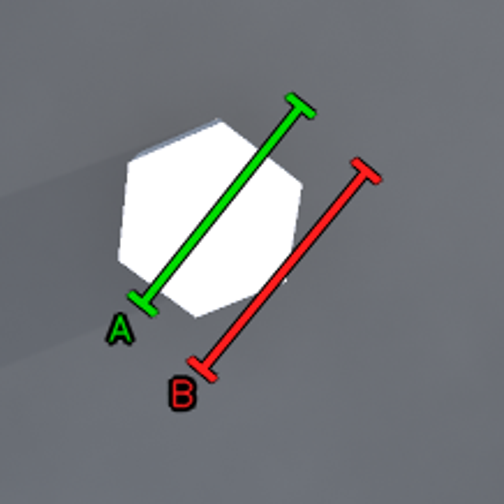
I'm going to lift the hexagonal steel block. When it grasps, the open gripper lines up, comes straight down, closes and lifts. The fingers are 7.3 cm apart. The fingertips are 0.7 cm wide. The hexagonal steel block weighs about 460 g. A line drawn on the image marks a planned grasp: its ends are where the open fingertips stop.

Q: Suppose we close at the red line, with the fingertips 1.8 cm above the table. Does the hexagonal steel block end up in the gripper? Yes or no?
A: No
